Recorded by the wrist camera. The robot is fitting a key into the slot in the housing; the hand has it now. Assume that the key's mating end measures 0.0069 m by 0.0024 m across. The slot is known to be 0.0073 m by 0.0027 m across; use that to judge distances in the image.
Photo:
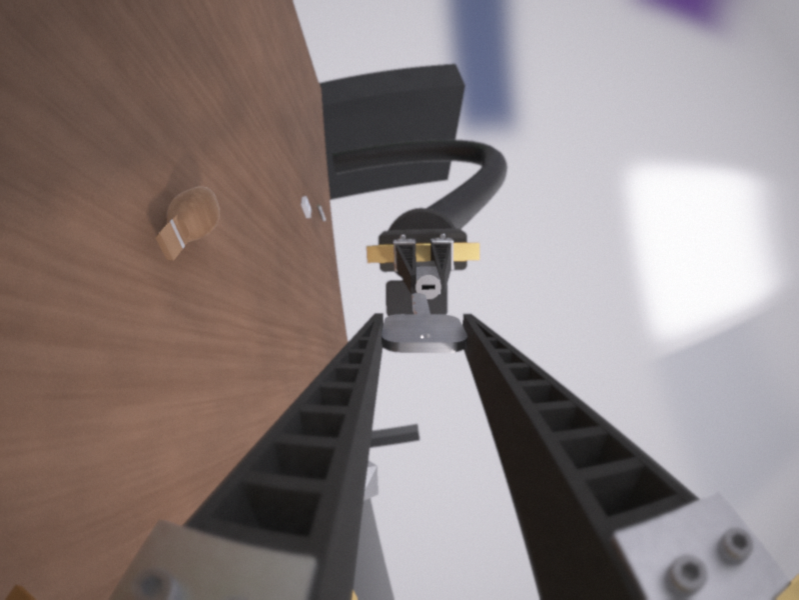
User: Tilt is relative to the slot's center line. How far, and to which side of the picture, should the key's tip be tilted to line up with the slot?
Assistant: 2° to the right
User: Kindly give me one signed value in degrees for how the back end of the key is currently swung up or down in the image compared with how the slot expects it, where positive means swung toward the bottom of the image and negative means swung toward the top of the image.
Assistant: -2°
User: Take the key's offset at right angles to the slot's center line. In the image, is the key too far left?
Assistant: Yes
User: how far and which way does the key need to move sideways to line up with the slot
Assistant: 5.5 mm right
